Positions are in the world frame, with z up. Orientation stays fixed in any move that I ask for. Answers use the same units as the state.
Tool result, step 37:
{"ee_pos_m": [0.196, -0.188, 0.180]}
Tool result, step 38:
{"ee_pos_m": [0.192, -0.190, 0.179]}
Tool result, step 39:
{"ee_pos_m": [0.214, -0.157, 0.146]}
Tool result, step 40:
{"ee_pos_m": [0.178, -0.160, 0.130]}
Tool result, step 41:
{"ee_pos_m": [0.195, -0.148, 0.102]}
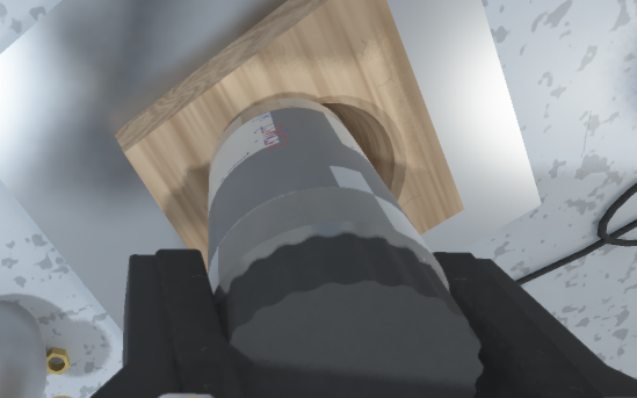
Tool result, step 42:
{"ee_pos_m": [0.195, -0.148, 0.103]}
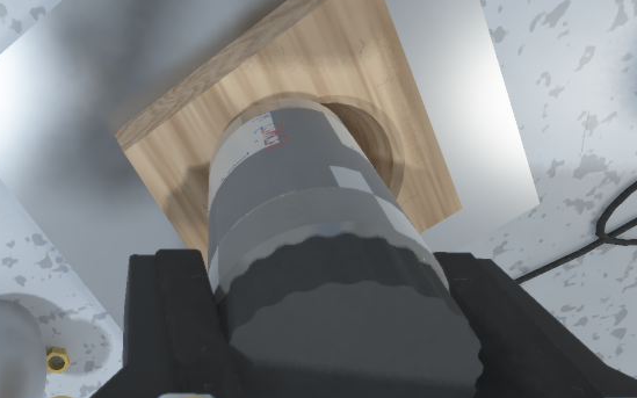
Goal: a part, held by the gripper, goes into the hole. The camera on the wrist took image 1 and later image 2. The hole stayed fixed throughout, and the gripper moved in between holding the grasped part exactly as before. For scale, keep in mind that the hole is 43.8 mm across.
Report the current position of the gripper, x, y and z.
[0.195, -0.148, 0.103]
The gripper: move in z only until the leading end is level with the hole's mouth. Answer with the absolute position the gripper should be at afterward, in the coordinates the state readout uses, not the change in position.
[0.195, -0.148, 0.095]
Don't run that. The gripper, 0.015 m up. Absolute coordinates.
[0.195, -0.148, 0.118]
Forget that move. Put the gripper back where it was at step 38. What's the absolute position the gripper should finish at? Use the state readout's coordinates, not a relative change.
[0.192, -0.190, 0.179]
